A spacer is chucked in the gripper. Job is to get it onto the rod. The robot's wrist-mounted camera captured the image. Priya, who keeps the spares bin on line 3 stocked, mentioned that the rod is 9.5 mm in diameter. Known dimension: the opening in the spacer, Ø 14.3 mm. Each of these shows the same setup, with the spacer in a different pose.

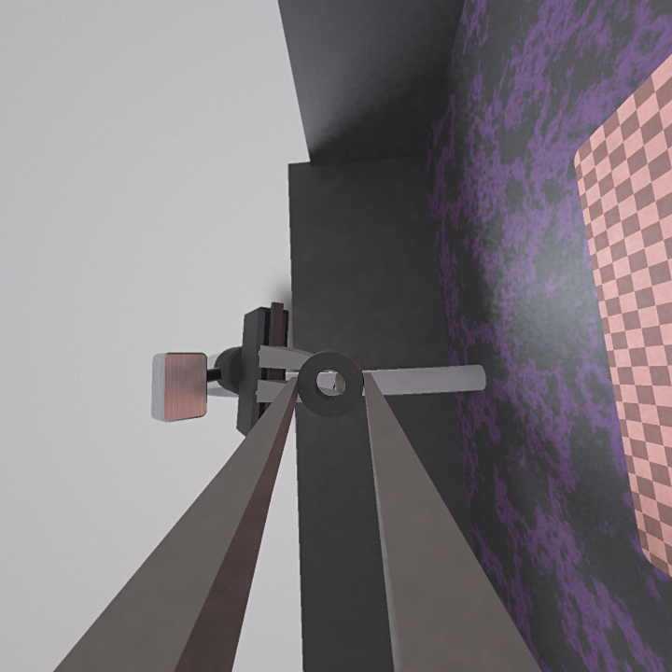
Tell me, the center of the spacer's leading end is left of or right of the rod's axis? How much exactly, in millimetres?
left, 6.4 mm
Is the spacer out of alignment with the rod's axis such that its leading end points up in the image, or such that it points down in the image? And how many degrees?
up, 21°
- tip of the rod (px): (344, 378)
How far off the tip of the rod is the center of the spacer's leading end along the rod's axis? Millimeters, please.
Unclear from nearly end-on: roughly 0 to 13 mm. A look from the side would help.

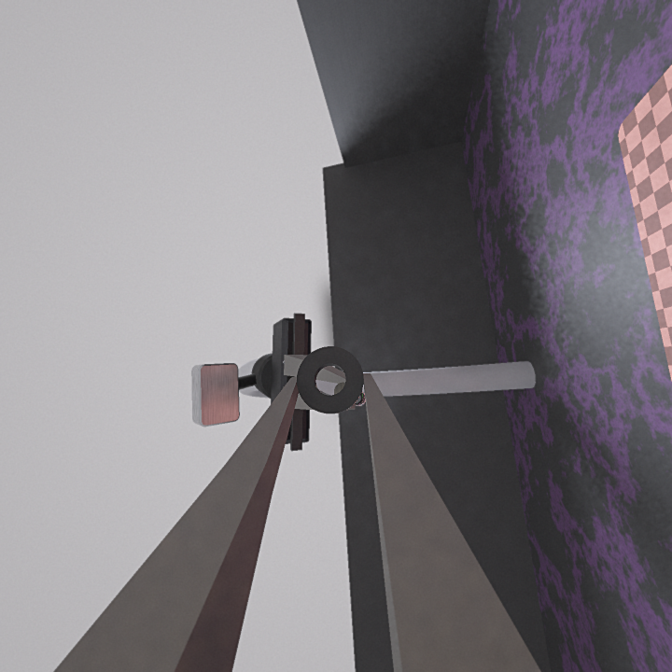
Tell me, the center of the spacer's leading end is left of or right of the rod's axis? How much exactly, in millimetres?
left, 3.2 mm
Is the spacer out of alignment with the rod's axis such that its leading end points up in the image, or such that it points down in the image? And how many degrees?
down, 1°
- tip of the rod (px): (343, 391)
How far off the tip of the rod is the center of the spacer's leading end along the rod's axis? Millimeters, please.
Unclear from nearly end-on: roughly 8 to 25 mm. A look from the side would help.

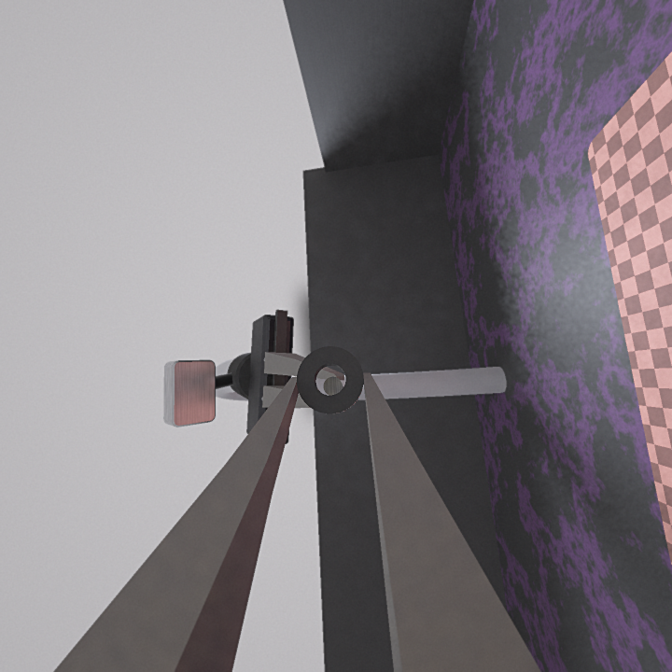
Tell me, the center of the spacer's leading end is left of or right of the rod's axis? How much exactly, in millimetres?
right, 0.1 mm
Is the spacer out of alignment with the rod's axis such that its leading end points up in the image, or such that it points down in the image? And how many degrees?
0°
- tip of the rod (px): (332, 386)
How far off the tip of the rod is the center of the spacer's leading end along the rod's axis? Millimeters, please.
Unclear from nearly end-on: roughly 0 to 17 mm. A look from the side would help.

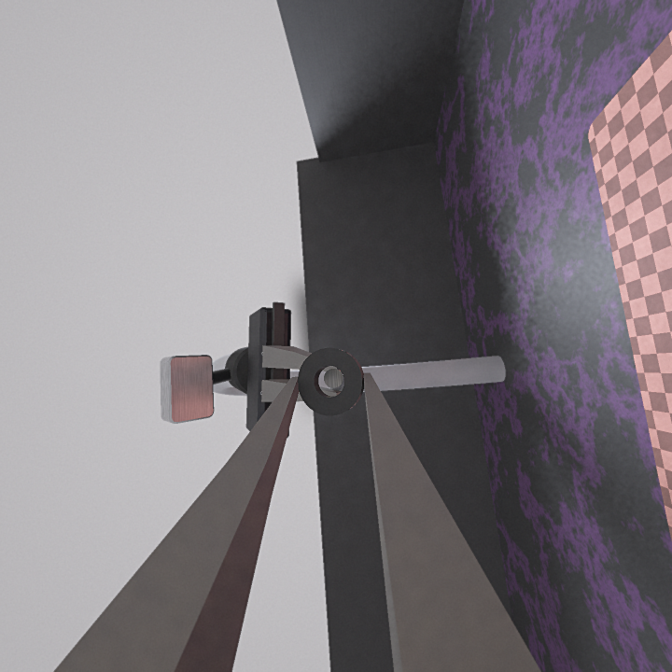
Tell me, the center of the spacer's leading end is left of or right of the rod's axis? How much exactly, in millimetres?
right, 0.1 mm
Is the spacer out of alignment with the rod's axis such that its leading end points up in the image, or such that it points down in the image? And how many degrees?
up, 7°
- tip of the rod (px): (333, 378)
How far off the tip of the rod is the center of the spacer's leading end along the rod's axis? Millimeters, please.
Unclear from nearly end-on: roughly 0 to 11 mm. A look from the side would help.

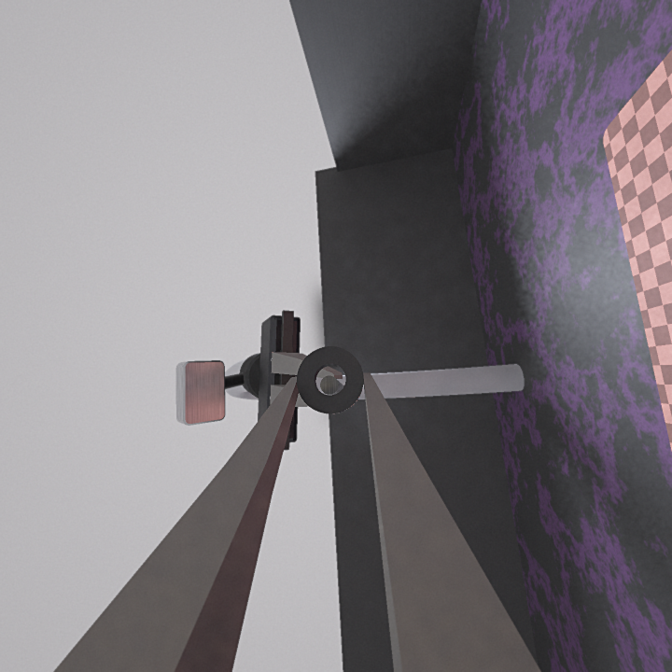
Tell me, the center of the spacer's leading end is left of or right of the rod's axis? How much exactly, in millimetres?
right, 2.7 mm
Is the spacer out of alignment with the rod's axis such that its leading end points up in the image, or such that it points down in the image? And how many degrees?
0°
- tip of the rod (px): (329, 384)
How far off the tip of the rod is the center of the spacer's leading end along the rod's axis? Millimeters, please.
Unclear from nearly end-on: roughly 2 to 19 mm. A look from the side would help.
